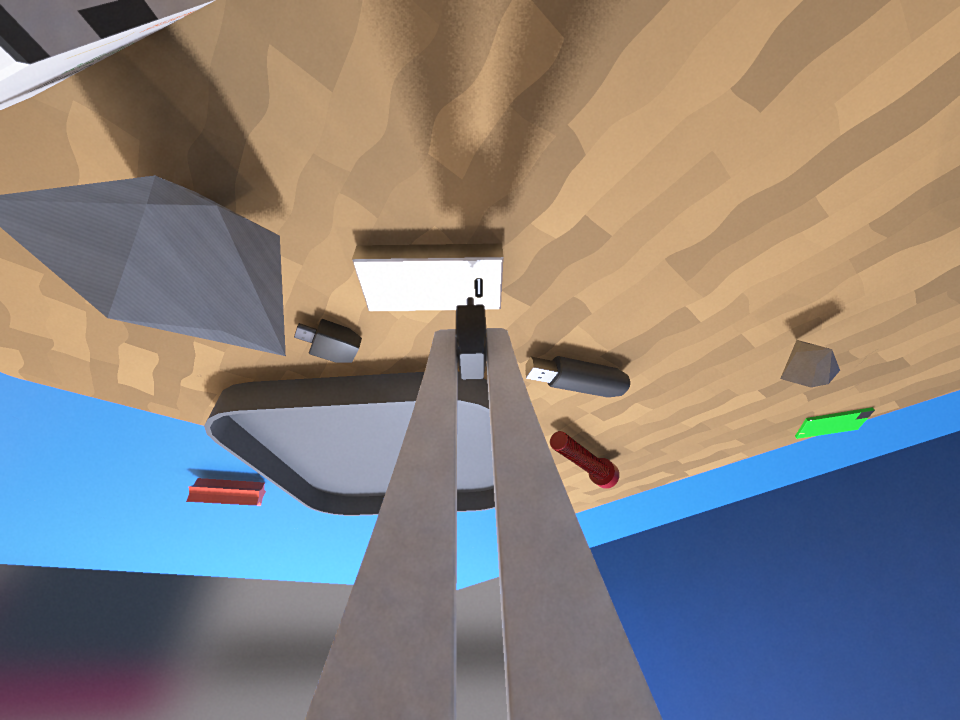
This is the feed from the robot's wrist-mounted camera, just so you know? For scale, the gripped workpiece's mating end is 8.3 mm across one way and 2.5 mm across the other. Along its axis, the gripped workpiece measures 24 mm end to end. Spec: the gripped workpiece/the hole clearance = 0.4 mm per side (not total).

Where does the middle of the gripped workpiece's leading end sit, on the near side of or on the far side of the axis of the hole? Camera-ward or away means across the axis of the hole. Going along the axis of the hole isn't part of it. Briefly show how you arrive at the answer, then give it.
Tip at (470, 306), hole at (478, 288)
Gap along the axis ≈ 11.9 mm
Pushed straight in, it lands at (470, 281)
Its miss has a component of 6.3 px to the near side
Scale that way ≈ 2.34 px/mm
Offset = 6.3 / 2.34 = 2.7 mm
Answer: Near side
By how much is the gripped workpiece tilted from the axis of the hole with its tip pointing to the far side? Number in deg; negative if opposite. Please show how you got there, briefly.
If it were straight, the gripped workpiece would be seen about 42° from end-on
It's seen about 43° from end-on
Its rear end leans 43 - 42 = 1° to the far side, so its tip points to the near side
Answer: -1
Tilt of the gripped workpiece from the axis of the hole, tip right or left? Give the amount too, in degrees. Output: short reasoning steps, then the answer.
Tip at (470, 306)
20 mm back along its center line: (471, 354)
If it were straight, that would be at (470, 354)
The difference has a component of 1.7 px right
At about 3.57 px/mm, that's 1.7 / 3.57 = 0.5 mm
Its rear end leans asin(0.5 / 20) = 1° that way, so its tip points left
Answer: 1° left
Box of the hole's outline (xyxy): [474, 277, 483, 298]
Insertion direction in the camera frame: [-0.01, -0.78, 0.63]
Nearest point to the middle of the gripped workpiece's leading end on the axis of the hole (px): (479, 312)
